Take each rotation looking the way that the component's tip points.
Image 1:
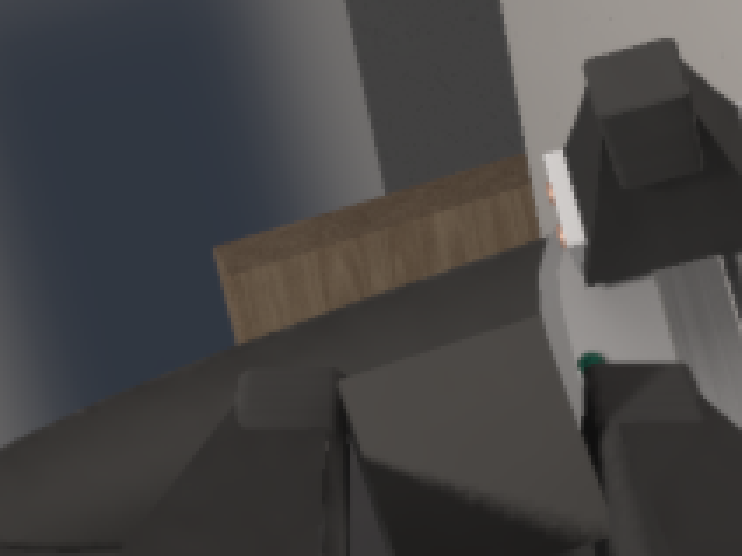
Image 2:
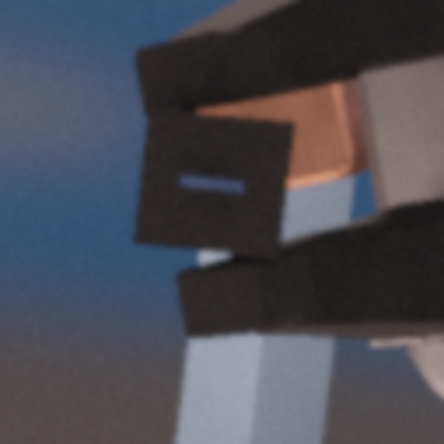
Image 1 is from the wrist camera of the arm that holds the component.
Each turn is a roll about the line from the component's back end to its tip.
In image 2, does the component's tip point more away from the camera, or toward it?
toward
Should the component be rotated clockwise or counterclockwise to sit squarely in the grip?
clockwise
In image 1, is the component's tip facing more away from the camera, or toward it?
away
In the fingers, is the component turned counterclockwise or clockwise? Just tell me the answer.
counterclockwise
